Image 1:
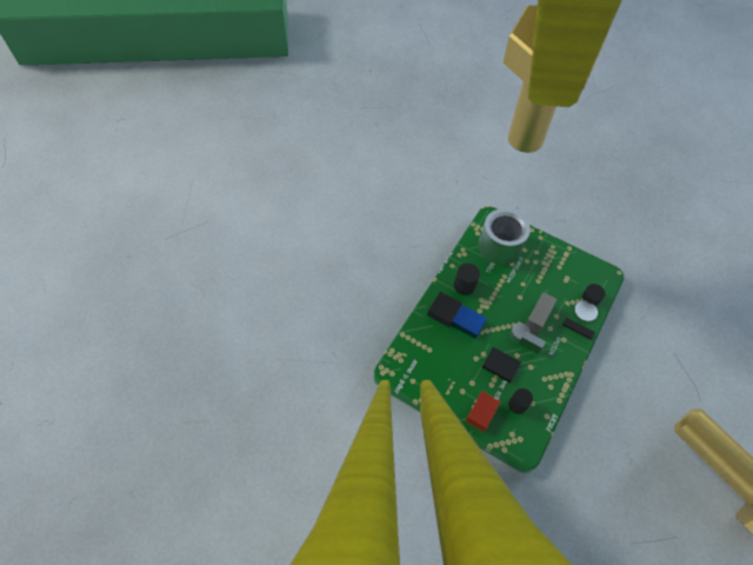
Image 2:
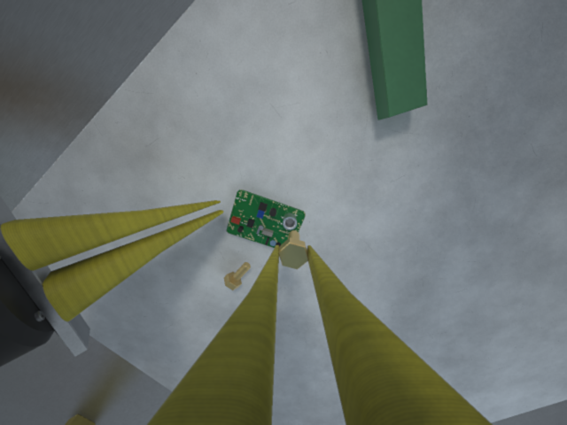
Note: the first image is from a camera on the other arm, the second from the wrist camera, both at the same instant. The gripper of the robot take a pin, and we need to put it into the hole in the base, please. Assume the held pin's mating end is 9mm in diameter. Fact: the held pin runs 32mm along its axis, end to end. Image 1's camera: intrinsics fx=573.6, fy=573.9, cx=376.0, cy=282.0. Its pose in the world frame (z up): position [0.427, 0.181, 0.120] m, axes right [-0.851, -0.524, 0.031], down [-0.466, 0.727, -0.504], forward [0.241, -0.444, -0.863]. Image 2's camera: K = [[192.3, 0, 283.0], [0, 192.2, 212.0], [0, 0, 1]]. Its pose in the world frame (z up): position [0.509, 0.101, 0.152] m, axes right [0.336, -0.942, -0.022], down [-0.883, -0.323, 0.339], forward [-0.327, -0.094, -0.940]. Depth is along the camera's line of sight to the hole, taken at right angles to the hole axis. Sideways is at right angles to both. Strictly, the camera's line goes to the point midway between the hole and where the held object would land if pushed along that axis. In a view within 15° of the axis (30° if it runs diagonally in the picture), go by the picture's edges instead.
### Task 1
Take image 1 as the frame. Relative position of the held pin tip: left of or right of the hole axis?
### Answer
Left
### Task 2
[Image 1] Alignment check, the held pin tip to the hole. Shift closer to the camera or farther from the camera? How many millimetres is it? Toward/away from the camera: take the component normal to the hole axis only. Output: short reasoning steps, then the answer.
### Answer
Image 1: leading end at (524, 142), hole at (507, 226)
Image 2: leading end at (294, 235), hole at (289, 223)
Let g be the gap along the axis, d the offset away from image 1's camera, and s the offset to the right in image 1
s ≈ -3.5 mm
In image 1 it looks 20.9 mm out along the axis: 0.62 g + 0.78 d + 0.01 s = 20.9
In image 2 it looks 3.0 mm across the axis (right is positive): 0.98 d - 0.21 s = 3.0
Solving: g = 30.9 mm, d = 2.3 mm
Final answer: 2.3 mm closer
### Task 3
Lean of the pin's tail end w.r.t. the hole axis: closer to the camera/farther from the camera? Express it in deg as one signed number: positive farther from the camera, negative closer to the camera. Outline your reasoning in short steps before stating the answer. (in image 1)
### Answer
If it were straight, the pin would be seen about 46° from end-on
It's seen about 44° from end-on
Its tail end leans 46 - 44 = 2° closer to the camera, so its leading end points farther from the camera
Final answer: -2
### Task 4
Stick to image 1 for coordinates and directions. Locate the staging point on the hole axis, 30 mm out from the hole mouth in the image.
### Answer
(535, 155)
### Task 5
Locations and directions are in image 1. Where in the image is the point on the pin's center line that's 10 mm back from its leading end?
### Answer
(534, 112)
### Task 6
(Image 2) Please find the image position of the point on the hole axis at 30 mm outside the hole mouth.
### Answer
(290, 238)
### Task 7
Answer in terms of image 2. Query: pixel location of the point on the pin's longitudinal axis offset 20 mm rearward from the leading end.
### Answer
(293, 247)
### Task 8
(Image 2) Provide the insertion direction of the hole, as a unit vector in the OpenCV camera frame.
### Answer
[0.02, -0.34, 0.94]
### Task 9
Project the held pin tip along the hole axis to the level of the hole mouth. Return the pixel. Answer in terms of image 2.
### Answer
(293, 220)
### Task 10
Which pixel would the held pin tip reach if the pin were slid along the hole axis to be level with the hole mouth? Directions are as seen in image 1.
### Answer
(498, 216)
